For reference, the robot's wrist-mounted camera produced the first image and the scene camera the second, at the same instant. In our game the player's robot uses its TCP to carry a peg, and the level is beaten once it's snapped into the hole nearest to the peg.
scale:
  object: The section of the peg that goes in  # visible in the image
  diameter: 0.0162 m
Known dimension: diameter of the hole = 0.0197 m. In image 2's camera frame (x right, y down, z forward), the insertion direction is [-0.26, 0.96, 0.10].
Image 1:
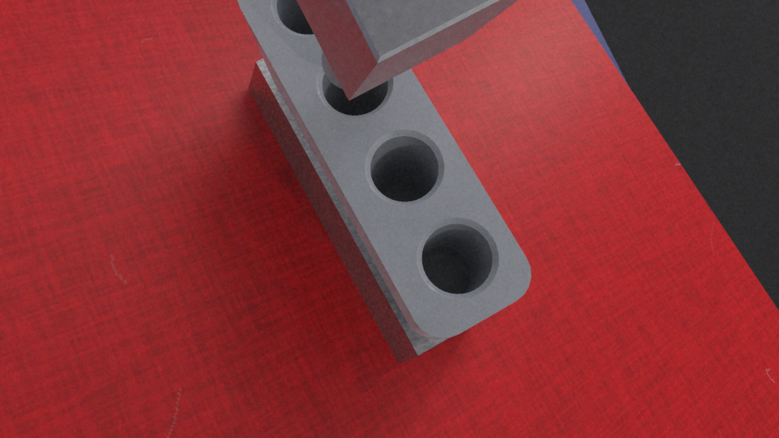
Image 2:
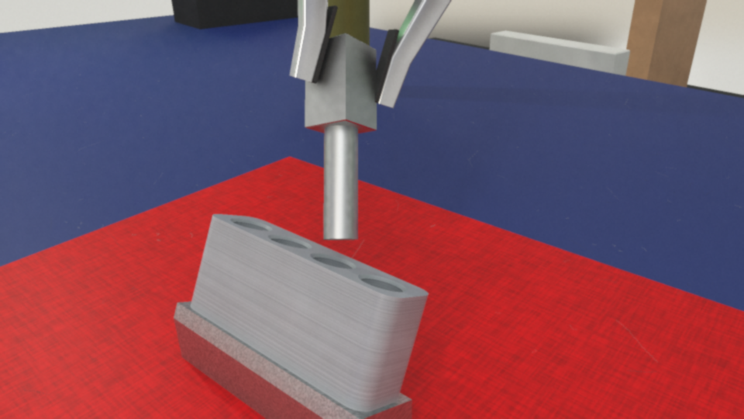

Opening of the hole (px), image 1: [354, 82]
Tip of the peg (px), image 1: [351, 60]
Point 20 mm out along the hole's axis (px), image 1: [350, 48]
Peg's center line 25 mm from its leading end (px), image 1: [360, 41]
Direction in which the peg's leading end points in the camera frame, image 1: [-0.15, -0.10, 0.98]
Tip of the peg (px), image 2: [340, 239]
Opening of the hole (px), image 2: [333, 260]
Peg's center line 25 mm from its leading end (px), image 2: [341, 186]
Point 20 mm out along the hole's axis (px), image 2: [344, 220]
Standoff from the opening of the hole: 11.0 mm
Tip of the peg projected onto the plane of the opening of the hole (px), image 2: [334, 261]
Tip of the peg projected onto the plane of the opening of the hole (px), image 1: [353, 78]
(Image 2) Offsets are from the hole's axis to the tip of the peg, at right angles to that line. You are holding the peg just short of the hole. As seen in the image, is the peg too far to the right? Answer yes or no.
Yes
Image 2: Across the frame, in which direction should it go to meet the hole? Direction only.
left
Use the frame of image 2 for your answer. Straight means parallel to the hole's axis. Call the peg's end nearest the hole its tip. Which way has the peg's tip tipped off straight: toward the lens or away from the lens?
Toward the lens, by 13°.
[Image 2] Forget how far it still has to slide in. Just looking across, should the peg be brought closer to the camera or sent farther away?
farther away
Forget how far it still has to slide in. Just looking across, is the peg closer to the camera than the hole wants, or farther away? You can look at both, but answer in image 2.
closer
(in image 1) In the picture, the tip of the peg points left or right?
left
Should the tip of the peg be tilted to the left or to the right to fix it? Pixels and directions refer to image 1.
The tip should be tilted to the right.
